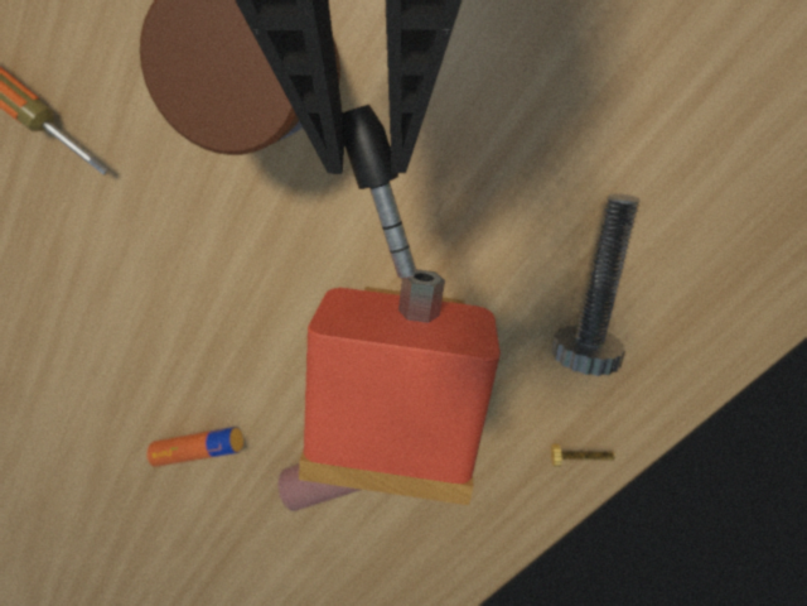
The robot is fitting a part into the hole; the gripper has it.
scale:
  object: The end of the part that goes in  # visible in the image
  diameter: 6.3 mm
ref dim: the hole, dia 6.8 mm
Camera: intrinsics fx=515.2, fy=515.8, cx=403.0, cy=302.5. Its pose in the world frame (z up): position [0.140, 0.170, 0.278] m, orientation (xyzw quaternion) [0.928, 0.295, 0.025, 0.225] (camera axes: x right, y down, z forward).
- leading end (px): [408, 276]
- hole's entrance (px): [423, 277]
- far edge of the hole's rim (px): [424, 273]
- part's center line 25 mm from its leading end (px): [384, 199]
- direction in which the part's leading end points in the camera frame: [0.29, 0.90, 0.34]
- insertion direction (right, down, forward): [-0.11, 0.89, 0.44]
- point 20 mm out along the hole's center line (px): [432, 218]
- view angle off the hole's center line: 67 deg
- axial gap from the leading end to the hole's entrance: 2.6 mm
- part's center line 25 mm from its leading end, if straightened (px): [417, 197]
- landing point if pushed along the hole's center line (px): [407, 283]
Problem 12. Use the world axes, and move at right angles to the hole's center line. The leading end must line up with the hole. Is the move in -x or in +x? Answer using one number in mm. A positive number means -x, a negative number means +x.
-4.4
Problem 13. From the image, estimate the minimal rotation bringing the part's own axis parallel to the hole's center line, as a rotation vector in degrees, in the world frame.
[3, 2, -24]
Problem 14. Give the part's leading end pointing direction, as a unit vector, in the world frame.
[0.78, -0.63, 0.06]
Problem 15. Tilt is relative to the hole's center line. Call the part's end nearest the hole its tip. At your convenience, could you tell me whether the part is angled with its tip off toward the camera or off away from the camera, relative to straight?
Toward
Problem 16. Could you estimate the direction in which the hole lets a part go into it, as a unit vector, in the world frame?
[0.46, -0.89, 0.00]
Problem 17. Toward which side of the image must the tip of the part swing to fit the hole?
Left
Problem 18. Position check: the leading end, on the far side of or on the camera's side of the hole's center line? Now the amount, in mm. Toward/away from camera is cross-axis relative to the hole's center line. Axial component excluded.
7.0 mm to the camera's side
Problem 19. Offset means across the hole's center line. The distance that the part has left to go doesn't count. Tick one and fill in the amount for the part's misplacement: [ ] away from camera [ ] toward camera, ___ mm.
Toward camera, 7.0 mm
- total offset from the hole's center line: 8.6 mm
